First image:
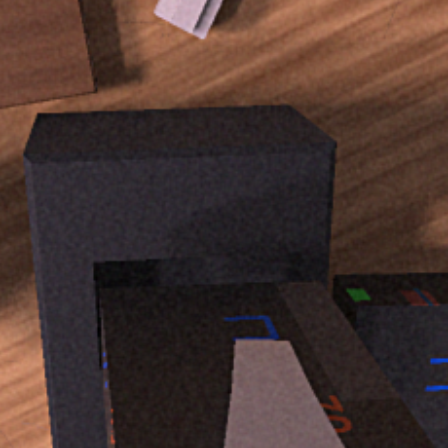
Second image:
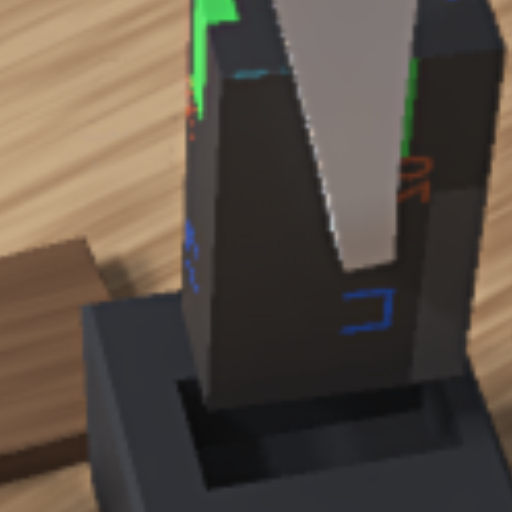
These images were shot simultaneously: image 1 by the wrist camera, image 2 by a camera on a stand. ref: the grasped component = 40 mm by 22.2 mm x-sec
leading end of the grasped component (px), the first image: (209, 338)
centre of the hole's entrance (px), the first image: (198, 312)
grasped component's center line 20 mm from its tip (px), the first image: (227, 392)
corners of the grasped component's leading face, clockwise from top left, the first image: (99, 287), (319, 279), (308, 385), (103, 395)
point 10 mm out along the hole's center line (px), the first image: (204, 332)
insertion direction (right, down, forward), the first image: [-0.09, -0.44, 0.89]
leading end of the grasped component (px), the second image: (320, 341)
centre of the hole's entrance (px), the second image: (319, 413)
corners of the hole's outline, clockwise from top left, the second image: (175, 380), (426, 338), (465, 446), (206, 490)
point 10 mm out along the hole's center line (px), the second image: (320, 370)
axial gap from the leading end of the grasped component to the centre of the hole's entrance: 15.4 mm
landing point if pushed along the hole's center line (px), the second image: (319, 407)
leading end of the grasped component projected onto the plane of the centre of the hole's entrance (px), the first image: (199, 307)
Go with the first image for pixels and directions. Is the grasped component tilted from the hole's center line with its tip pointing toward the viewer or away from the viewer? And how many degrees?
toward, 3 degrees
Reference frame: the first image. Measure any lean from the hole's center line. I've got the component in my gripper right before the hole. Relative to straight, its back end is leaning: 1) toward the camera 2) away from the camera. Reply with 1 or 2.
2
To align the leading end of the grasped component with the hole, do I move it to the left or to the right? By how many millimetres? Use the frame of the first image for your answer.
left, 0.6 mm
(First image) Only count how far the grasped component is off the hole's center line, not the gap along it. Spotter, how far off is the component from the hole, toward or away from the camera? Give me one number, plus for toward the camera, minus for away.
+0.9 mm
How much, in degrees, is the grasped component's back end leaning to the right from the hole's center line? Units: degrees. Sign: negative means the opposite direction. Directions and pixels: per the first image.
1
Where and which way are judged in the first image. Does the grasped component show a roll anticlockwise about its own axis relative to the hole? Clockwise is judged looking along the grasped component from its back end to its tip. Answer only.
no
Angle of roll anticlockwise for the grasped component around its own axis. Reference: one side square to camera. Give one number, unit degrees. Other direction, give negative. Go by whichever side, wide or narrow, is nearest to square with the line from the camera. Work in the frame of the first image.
-18
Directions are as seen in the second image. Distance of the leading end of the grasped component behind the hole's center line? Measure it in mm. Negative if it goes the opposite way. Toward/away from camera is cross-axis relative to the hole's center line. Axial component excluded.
1.1
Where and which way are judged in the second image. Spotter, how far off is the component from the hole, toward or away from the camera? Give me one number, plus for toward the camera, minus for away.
-1.1 mm
